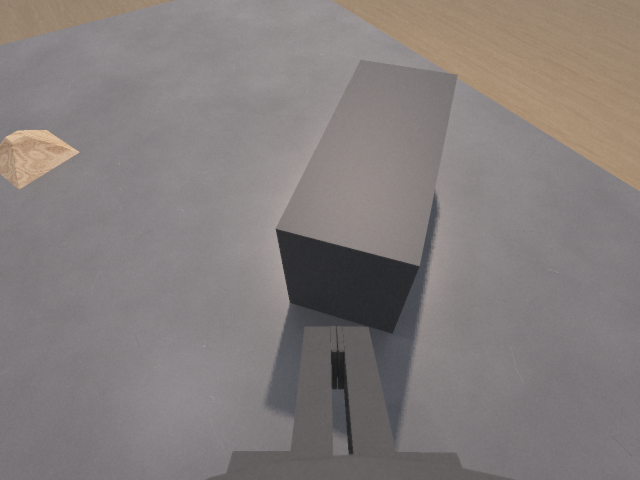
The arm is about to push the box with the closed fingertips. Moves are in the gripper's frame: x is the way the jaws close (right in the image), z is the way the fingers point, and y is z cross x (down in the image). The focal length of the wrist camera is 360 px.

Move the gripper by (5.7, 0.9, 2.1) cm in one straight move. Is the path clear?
Yes.

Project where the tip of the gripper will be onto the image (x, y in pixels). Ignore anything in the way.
(474, 333)

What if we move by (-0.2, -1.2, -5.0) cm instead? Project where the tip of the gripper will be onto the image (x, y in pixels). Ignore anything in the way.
(335, 427)

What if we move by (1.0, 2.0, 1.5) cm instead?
(359, 366)
